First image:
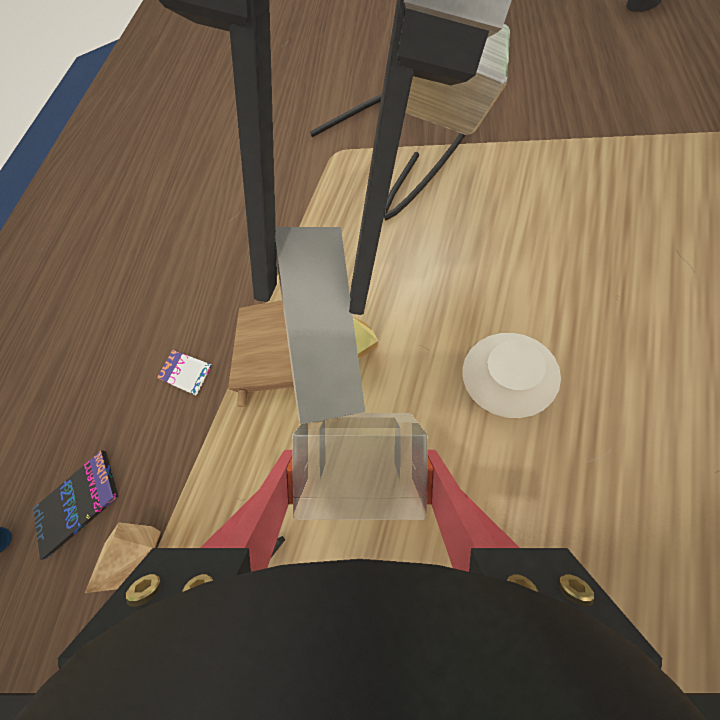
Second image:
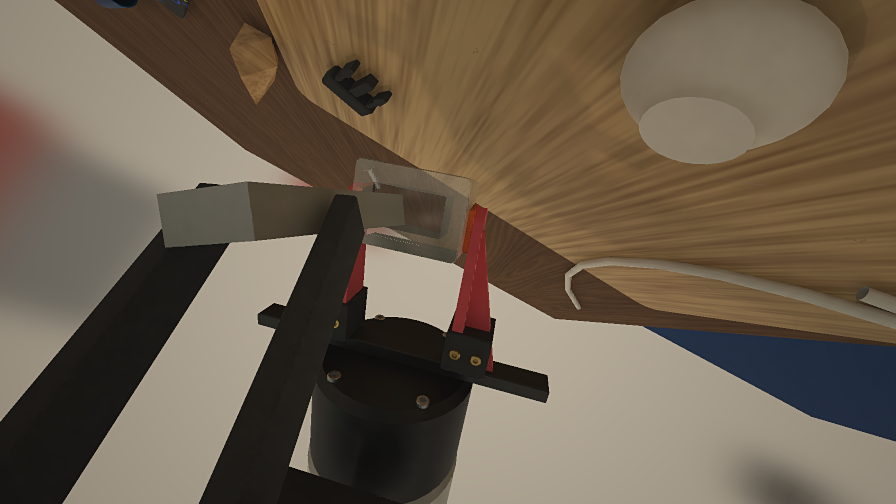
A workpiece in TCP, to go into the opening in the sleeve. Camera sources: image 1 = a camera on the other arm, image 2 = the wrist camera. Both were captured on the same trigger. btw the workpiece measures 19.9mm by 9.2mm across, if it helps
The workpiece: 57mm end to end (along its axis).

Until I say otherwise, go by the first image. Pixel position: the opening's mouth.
[359, 422]
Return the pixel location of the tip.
[331, 415]
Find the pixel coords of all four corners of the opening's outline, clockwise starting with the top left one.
[325, 417], [394, 417], [400, 428], [319, 428]
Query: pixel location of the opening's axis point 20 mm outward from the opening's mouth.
[359, 360]
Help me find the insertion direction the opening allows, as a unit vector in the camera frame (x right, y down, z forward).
[0.00, 1.00, 0.04]
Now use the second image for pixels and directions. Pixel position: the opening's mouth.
[406, 210]
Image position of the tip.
[375, 212]
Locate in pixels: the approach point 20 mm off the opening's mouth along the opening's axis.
[384, 214]
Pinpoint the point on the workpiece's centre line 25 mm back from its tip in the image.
[326, 213]
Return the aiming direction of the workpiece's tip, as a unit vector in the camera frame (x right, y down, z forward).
[0.29, -0.12, 0.95]
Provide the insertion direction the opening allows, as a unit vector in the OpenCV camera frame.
[0.17, -0.17, 0.97]
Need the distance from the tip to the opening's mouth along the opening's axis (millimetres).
2.8
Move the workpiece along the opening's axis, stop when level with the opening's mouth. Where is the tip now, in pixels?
[378, 211]
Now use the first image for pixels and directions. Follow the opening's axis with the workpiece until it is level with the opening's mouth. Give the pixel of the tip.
[331, 424]
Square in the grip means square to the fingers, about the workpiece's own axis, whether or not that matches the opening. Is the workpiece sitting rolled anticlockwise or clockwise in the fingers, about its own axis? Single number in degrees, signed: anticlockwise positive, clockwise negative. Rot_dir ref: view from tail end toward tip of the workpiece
+10
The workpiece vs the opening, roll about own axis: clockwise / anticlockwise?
Anticlockwise
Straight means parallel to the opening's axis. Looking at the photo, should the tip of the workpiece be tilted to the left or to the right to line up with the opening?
To the left.
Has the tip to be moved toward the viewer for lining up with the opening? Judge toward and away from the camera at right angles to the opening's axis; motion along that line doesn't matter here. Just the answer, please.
No
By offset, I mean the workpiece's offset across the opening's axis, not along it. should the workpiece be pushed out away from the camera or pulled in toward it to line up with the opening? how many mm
pushed out away from the camera, 1.8 mm
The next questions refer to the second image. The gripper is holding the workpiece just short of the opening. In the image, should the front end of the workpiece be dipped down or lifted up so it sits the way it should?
up
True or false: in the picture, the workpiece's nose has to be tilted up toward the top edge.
True
